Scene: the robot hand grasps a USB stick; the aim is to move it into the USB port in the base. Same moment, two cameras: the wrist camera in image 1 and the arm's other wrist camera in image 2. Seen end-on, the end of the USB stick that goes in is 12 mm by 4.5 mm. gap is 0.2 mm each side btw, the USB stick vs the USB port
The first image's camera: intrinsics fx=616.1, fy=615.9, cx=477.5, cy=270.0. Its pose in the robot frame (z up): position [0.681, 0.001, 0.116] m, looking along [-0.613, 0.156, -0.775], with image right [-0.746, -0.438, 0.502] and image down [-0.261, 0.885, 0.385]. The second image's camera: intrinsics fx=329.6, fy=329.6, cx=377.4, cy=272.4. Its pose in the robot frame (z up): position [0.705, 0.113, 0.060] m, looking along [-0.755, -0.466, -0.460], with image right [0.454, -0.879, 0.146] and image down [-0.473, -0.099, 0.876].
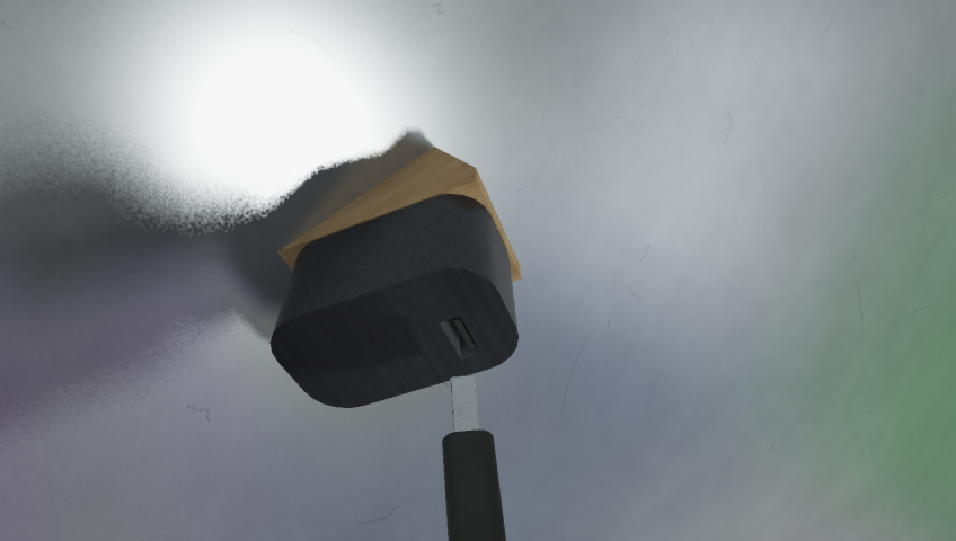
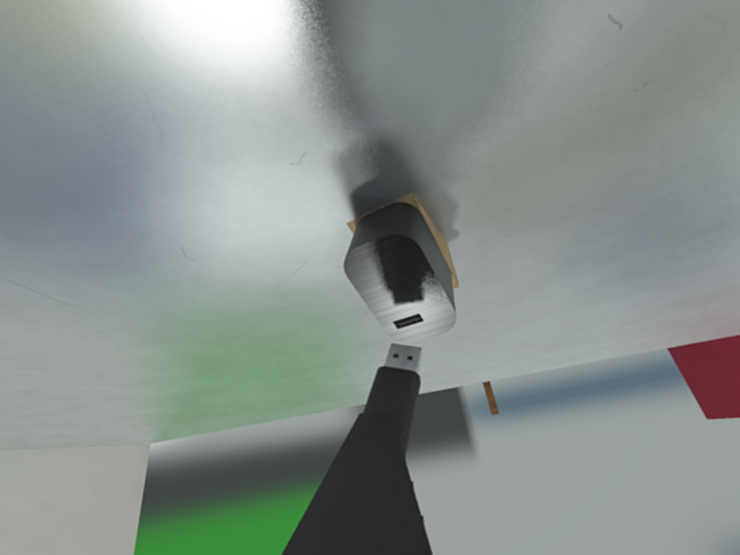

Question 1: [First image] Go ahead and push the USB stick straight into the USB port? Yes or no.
No. Swing the USB stick's back end 3.7° to the left and 10.3° toward the viewer, pivoting on its tip. Twist it 21.5° anticlockwise, as seen from its back end. Then push it straight in.
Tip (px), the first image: [462, 391]
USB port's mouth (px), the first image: [461, 338]
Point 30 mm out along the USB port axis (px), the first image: [463, 458]
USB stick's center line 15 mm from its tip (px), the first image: [469, 463]
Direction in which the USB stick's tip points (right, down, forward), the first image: [-0.10, -0.75, 0.65]
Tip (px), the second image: [406, 348]
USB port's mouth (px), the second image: [408, 321]
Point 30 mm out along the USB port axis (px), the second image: [404, 382]
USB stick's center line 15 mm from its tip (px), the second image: [397, 382]
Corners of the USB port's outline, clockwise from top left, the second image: [392, 321], [419, 313], [424, 321], [397, 329]
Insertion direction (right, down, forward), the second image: [0.11, -0.58, 0.81]
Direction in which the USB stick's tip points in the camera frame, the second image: [0.28, -0.62, 0.73]
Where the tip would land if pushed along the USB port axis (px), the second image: [408, 321]
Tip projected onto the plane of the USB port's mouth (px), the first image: [461, 338]

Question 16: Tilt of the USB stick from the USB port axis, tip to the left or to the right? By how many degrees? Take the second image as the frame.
9.8° right
